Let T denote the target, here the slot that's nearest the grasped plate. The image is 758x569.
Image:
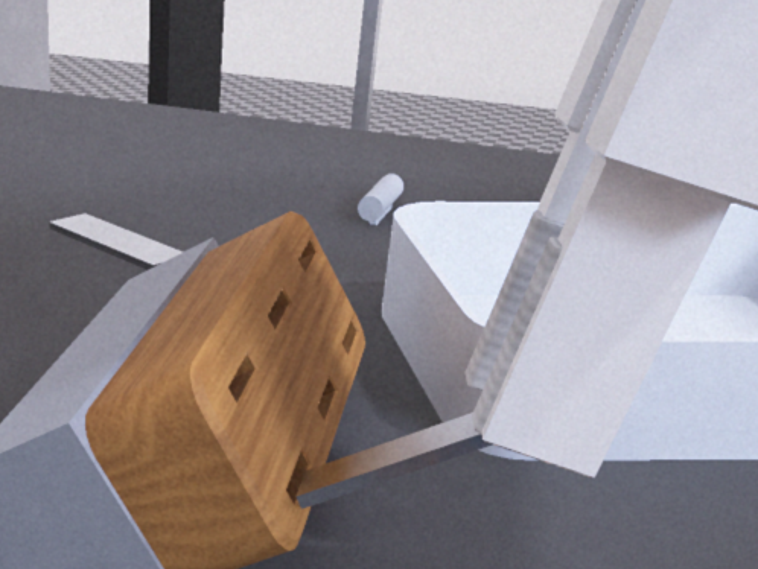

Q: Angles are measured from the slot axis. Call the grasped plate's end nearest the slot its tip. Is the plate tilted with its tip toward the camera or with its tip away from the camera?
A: It's tilted 9° with its tip toward the camera.
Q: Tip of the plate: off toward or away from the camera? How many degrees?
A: Toward, 9°
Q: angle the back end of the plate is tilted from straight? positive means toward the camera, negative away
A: -9°
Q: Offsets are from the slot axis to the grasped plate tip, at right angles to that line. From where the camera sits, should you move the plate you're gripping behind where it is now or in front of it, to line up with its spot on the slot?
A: Behind
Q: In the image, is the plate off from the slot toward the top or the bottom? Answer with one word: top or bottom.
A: bottom
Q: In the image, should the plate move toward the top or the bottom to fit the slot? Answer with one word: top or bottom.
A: top
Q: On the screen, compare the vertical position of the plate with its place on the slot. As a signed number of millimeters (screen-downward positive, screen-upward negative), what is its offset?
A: +3 mm
